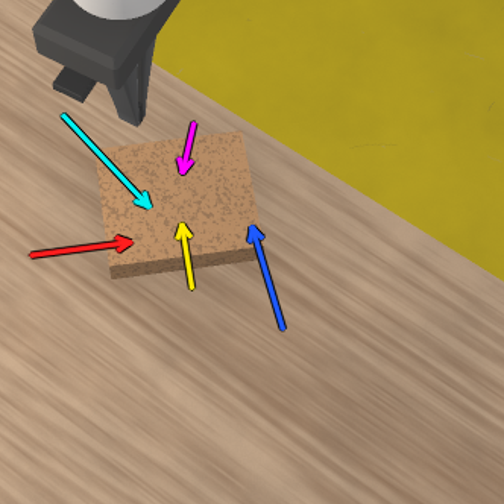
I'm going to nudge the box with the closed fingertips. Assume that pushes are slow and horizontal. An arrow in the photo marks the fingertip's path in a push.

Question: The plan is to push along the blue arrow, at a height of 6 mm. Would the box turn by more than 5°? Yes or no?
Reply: Yes
